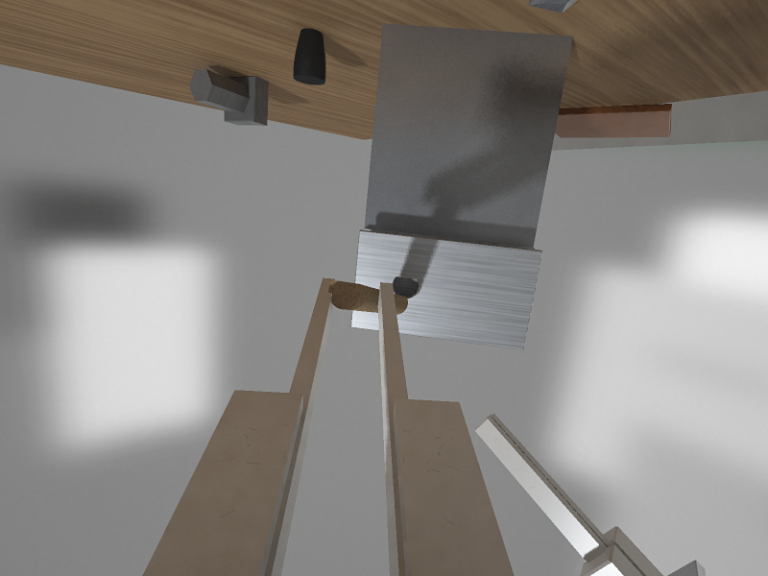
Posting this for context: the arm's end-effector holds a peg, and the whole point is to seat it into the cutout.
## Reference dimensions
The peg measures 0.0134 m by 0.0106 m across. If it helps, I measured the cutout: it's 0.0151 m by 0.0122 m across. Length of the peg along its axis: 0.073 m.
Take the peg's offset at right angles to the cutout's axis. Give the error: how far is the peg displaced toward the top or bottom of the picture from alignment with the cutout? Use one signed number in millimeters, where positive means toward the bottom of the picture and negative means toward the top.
+7.0 mm
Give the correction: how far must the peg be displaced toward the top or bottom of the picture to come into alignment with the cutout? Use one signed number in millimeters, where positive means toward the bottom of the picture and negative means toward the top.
-7.0 mm
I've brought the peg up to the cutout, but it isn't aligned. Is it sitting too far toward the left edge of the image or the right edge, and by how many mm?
The left edge, 4.4 mm
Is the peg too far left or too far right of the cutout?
left
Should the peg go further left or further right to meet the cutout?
right
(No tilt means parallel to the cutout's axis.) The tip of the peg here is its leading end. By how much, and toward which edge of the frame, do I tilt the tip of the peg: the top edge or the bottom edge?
17° toward the top edge
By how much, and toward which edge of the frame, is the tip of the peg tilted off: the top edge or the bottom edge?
17° toward the bottom edge
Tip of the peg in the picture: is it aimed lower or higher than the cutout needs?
lower
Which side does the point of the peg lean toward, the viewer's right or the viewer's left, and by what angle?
The viewer's right, 12°
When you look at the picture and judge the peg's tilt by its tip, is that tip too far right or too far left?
The tip is too far right.
